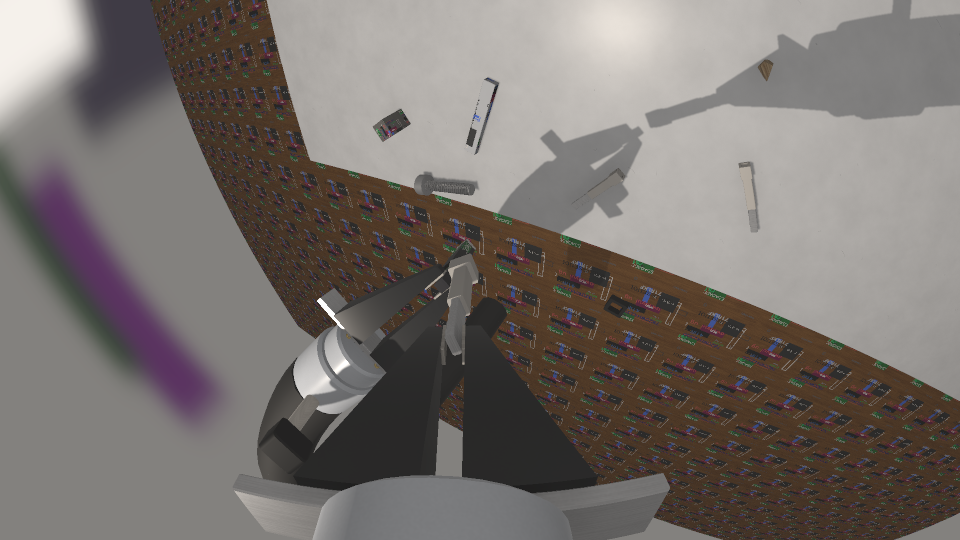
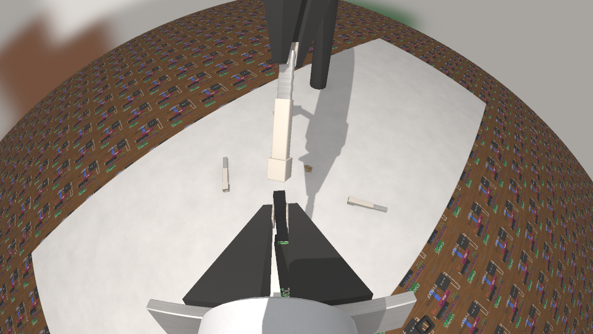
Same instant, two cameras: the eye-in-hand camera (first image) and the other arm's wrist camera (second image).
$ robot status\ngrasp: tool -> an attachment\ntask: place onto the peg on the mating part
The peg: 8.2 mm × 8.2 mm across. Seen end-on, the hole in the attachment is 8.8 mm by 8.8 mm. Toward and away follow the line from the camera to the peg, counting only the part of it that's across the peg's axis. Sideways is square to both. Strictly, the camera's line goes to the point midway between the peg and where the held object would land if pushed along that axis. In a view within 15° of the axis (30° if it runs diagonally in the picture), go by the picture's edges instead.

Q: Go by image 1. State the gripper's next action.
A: Swing the attachment's rear end 7° left and 2° towards the camera, pivoting on its leading end. Roll it 21° counterclockwise, as seen from its rear end. Move the attachment 6 mm left and 21 mm away from the camera. Then guide it straight on.

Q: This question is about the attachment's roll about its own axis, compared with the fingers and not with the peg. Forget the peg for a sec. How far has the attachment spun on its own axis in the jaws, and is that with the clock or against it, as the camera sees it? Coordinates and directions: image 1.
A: 19 degrees against the clock
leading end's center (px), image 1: (464, 266)
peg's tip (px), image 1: (441, 286)
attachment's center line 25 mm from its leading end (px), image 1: (462, 281)
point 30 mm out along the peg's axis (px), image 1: (432, 300)
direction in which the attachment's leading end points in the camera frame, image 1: [0.01, -0.35, 0.94]
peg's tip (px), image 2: (279, 192)
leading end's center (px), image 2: (279, 177)
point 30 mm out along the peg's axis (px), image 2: (275, 150)
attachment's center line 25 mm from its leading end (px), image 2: (281, 146)
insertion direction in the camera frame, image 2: [0.05, 0.96, 0.28]
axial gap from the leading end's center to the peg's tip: 3 mm
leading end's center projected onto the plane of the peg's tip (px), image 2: (279, 181)
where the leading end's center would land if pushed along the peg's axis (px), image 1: (465, 265)
